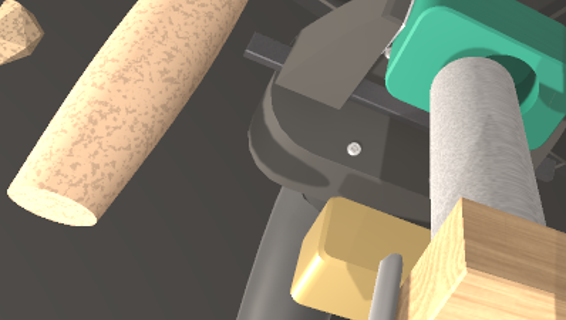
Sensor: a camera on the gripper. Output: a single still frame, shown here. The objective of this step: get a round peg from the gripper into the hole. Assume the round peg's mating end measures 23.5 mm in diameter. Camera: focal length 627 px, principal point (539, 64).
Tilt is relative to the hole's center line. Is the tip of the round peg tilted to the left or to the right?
The tip is tilted to the left.
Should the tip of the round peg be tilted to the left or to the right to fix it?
The tip should be tilted to the right.
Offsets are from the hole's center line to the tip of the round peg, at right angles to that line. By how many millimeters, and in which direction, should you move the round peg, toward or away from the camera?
5 mm away from the camera
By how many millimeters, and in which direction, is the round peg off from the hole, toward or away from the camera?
5 mm toward the camera
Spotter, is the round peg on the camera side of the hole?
Yes
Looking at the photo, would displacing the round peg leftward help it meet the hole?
No
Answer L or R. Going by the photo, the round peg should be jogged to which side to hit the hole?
R
